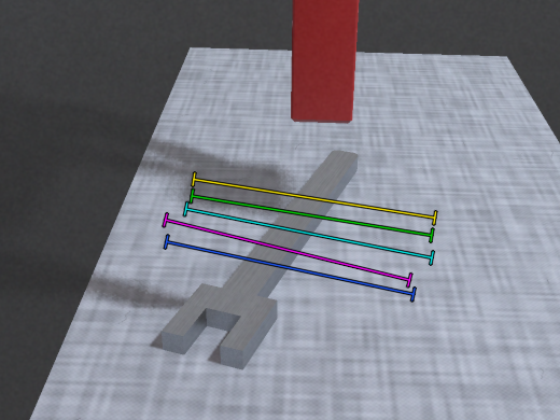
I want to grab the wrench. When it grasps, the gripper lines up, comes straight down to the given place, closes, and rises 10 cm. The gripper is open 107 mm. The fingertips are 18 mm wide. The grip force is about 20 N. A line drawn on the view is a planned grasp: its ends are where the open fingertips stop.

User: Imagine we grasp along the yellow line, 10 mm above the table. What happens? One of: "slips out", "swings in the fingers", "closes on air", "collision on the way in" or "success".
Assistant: closes on air
